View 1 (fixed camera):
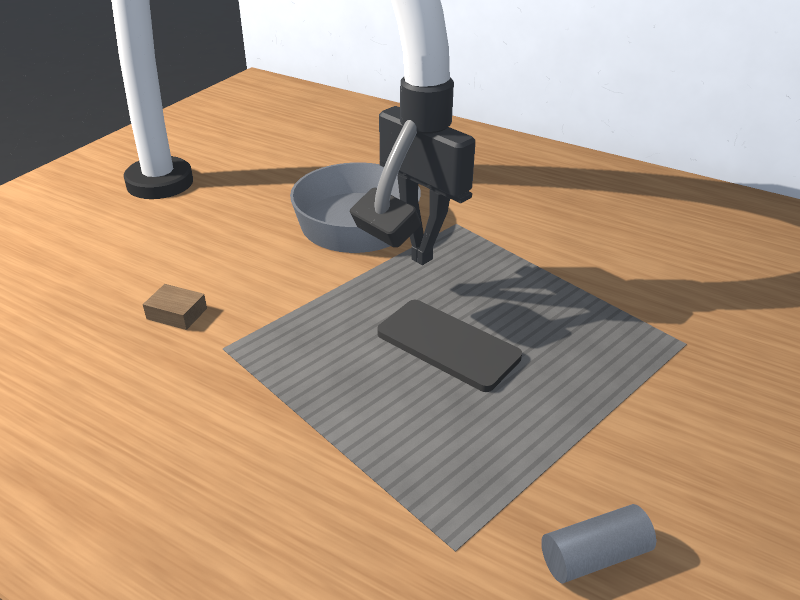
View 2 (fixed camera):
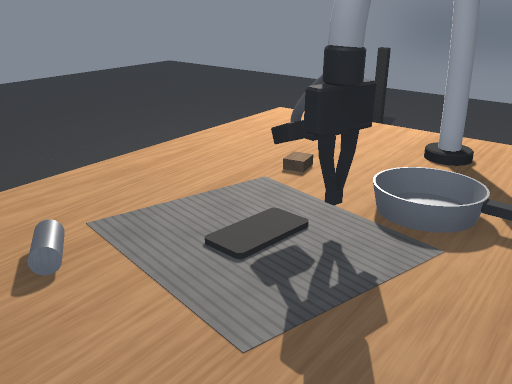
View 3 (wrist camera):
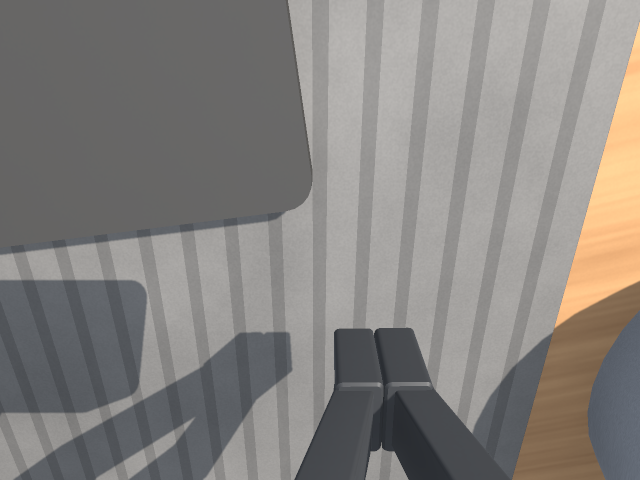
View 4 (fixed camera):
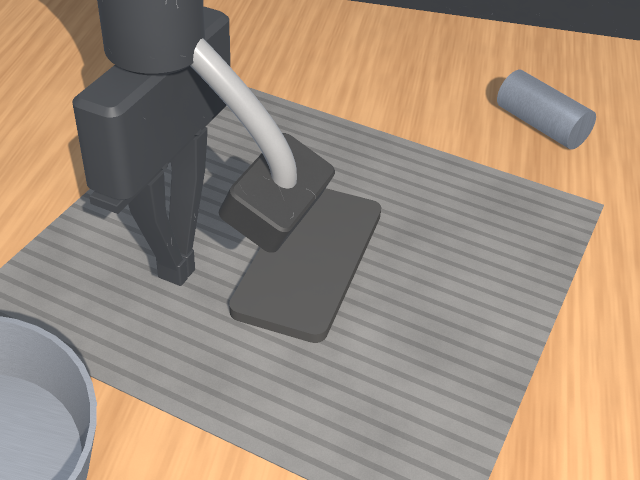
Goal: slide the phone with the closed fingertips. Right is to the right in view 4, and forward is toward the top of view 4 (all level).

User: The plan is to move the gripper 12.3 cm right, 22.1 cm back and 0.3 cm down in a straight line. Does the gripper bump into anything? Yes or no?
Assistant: No
